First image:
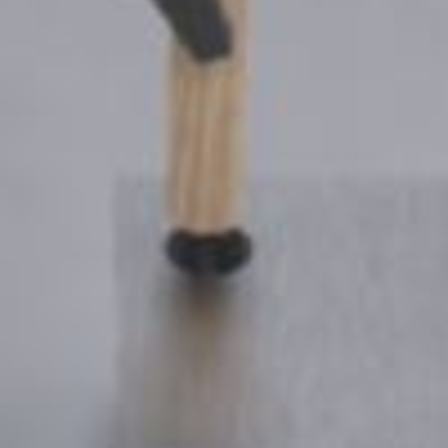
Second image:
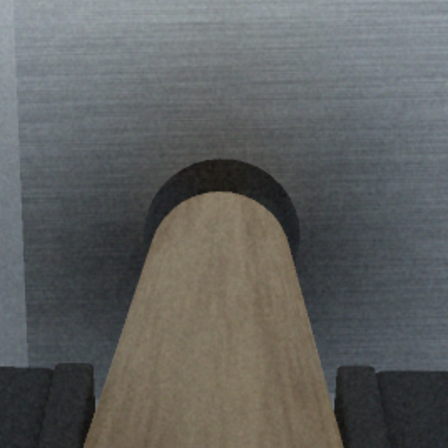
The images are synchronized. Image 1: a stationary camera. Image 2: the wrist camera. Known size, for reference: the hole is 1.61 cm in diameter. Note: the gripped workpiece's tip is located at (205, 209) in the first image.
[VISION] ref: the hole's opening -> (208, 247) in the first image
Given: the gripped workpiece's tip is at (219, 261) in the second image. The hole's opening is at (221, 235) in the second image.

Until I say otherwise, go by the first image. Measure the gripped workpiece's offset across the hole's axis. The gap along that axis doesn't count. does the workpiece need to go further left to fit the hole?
no
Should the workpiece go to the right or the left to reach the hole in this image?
The right
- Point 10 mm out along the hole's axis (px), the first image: (209, 203)
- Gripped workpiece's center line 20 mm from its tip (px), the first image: (207, 117)
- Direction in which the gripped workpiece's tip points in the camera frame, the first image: [-0.04, 0.73, 0.68]
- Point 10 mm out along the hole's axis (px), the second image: (222, 257)
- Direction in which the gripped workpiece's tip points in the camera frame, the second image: [-0.01, -0.09, 1.00]
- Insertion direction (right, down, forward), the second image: [-0.01, -0.09, 1.00]
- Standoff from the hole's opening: 8.4 mm
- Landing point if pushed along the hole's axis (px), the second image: (219, 243)
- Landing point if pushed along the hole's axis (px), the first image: (204, 247)
